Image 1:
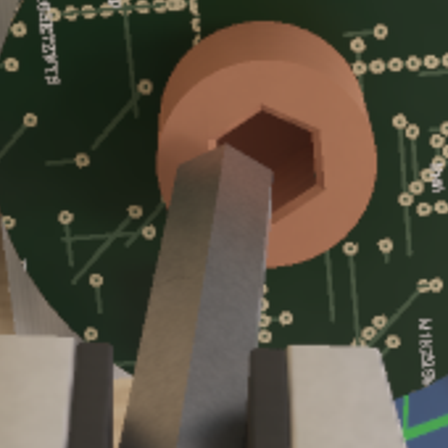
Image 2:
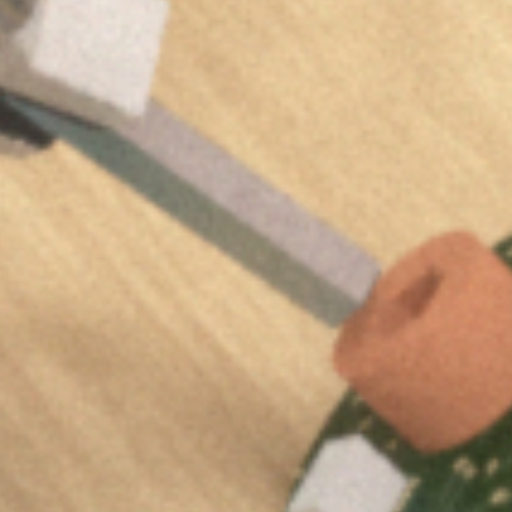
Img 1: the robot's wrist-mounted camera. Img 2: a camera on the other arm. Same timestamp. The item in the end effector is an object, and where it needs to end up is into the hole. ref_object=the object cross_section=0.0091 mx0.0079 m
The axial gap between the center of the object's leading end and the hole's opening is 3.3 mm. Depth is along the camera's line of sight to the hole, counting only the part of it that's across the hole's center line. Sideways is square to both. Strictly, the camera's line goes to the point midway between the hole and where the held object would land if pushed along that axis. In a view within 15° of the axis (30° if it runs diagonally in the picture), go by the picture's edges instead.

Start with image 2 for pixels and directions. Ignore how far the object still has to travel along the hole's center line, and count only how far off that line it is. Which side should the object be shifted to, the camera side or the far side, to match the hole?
The camera side, 2.7 mm.
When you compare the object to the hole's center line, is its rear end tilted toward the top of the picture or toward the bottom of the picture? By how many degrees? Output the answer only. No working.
8 degrees down
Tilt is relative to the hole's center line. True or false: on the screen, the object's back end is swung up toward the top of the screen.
False
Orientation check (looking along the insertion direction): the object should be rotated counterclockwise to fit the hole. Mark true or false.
True
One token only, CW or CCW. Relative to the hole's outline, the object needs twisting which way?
CCW
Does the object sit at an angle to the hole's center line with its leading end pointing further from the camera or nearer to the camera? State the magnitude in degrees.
1 degree nearer
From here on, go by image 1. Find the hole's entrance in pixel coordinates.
(266, 165)
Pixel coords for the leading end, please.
(224, 189)
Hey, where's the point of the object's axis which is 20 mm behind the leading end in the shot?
(205, 313)
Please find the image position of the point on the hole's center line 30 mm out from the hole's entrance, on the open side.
(280, 313)
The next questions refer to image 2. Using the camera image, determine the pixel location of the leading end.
(355, 294)
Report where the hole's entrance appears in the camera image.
(403, 303)
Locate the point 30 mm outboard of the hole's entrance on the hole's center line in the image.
(197, 103)
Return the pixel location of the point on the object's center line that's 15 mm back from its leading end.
(240, 213)
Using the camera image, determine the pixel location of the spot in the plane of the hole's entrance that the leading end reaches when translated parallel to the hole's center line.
(377, 315)
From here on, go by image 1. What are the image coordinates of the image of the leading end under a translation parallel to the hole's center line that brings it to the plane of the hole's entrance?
(224, 175)
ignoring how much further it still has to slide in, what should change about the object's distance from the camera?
make it closer
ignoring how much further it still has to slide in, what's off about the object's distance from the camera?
it's too far
